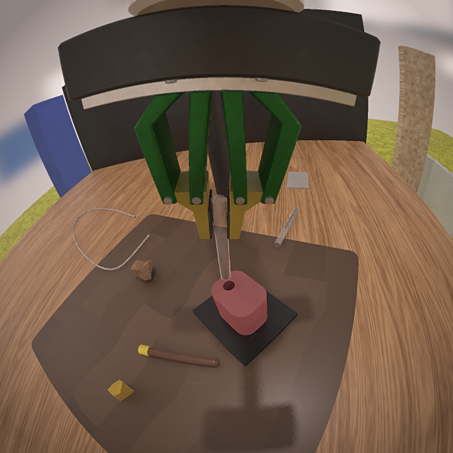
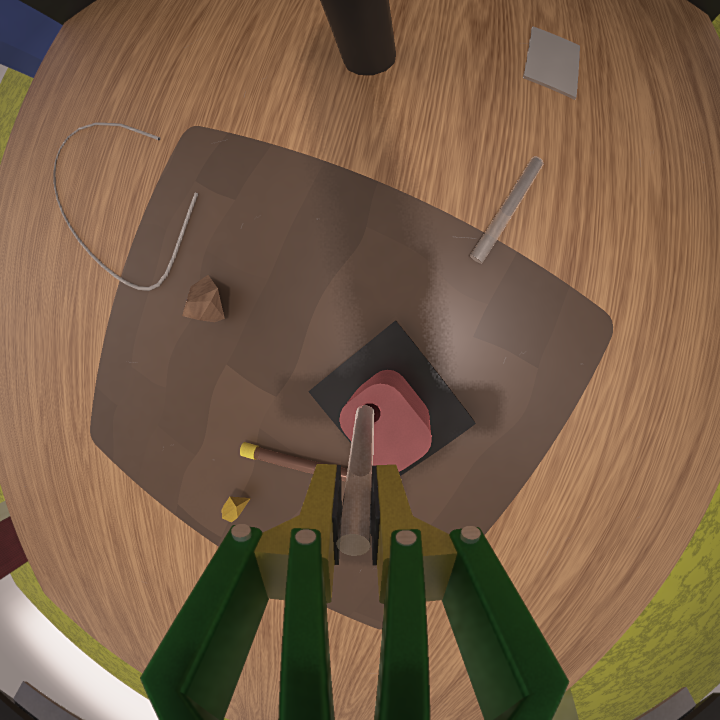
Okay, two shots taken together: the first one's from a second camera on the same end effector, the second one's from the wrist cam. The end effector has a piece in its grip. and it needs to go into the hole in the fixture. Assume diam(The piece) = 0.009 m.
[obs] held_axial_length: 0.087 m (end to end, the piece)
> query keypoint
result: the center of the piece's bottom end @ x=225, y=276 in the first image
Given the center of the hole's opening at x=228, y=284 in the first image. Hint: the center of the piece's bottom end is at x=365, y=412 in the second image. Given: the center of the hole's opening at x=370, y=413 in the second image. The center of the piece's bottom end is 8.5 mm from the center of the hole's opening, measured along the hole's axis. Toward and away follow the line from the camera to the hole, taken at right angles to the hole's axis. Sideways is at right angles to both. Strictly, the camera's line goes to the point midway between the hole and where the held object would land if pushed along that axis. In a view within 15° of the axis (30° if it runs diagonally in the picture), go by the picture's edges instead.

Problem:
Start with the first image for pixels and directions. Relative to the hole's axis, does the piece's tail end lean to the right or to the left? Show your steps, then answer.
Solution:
Tip at x=225, y=276
50 mm back along its center line: x=222, y=240
If it were straight, that would be at x=214, y=235
The difference has a component of 6.2 px to the right
At about 1.4 px/mm, that's 6.2 / 1.4 = 4.4 mm
Its tail end leans asin(4.4 / 50) = 5° that way, so its tip points to the left
Final answer: Right

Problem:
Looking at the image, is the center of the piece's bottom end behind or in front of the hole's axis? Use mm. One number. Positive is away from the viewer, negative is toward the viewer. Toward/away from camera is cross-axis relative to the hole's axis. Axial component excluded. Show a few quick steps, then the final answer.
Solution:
The first image: tip at x=225, y=276, hole at x=228, y=284
The second image: tip at x=365, y=412, hole at x=370, y=413
Let g be the gap along the axis, d the offset away from the first image's camera, and s the offset to the right in the first image
s ≈ -0.6 mm
In the first image it looks 7.7 mm out along the axis: 0.59 g + 0.8 d = 7.7
In the second image it looks 0.5 mm out along the axis: 0.32 g - 0.78 d - 0.54 s = 0.5
Solving: g = 8.6 mm, d = 3.3 mm
Final answer: 3.3

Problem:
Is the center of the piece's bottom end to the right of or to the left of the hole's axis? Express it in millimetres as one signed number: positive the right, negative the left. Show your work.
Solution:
Tip at x=225, y=276, hole at x=228, y=284
Gap along the axis ≈ 8.5 mm
Pushed straight in, it lands at x=227, y=282
Its miss has a component of 0.7 px to the left
Scale that way ≈ 1.1 px/mm
Offset = 0.7 / 1.1 = 0.6 mm
Final answer: -0.6

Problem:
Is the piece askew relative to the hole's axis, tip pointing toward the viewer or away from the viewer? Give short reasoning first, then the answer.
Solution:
If it were straight, the piece would be seen about 39° from end-on
It's seen about 31° from end-on
Its tail end leans 39 - 31 = 8° toward the viewer, so its tip points away from the viewer
Final answer: Away
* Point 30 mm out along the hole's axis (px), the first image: x=222, y=263
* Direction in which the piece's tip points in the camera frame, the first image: [0.05, 0.70, 0.72]
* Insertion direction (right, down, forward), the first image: [0.17, 0.77, 0.61]
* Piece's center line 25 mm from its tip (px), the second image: x=363, y=436
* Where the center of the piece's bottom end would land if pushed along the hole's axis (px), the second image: x=367, y=407
